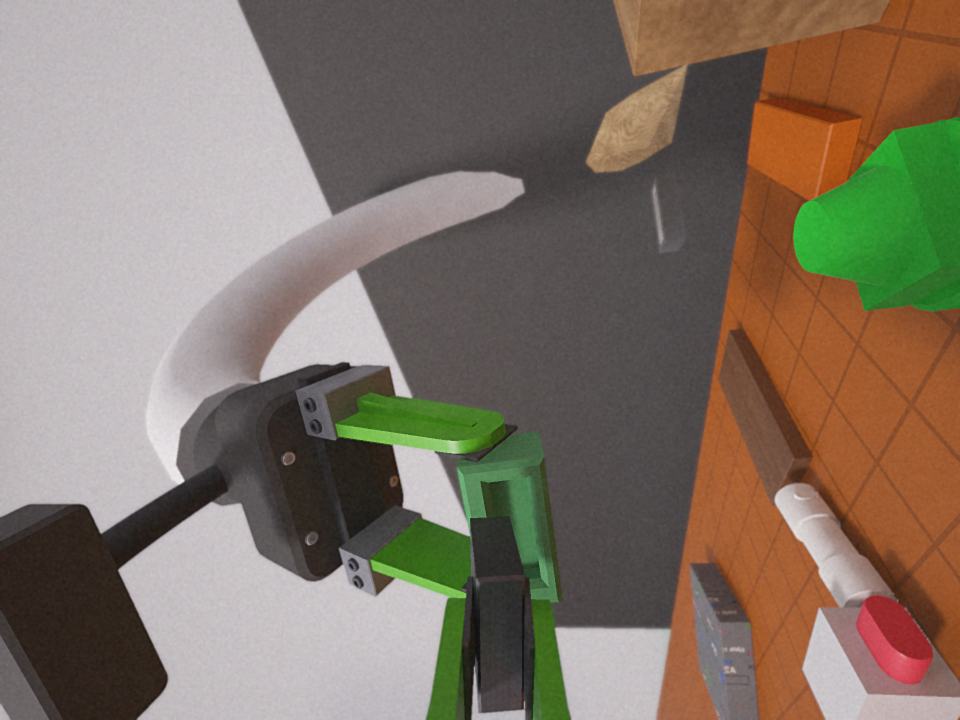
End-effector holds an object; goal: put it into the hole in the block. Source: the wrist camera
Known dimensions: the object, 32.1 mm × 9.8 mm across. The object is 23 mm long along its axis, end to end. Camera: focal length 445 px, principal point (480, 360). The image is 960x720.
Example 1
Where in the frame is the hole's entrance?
(515, 536)
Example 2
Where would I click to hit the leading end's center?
(490, 573)
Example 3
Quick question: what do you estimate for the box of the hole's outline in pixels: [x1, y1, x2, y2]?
[488, 481, 541, 586]
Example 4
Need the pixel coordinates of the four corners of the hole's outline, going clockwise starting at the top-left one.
(488, 486), (527, 481), (541, 582), (505, 586)
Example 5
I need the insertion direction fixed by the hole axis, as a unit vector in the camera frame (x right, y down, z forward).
[0.03, -0.26, 0.97]
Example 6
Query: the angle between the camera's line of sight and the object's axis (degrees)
37 degrees
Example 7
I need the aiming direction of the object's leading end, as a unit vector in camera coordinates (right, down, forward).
[-0.07, -0.19, 0.98]
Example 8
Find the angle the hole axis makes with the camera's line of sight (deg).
37 degrees
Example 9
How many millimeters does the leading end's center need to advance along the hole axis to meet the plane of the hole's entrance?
12 mm
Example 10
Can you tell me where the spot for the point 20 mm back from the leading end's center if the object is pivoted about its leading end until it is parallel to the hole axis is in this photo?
(489, 642)
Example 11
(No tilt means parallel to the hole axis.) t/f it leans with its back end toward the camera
true
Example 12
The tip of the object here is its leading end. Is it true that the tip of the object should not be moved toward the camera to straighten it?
No
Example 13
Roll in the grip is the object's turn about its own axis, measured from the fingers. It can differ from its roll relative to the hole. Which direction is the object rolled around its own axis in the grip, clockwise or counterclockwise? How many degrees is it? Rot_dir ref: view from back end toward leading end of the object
0 degrees
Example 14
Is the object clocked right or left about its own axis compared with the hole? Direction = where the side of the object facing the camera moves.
right
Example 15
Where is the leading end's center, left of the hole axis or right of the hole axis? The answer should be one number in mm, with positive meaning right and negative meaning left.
-7
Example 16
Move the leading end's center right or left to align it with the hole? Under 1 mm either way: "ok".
right
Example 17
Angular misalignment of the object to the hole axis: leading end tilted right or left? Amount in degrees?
left, 6 degrees
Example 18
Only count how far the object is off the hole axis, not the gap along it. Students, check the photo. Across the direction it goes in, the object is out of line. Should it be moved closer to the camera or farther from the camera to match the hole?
Closer
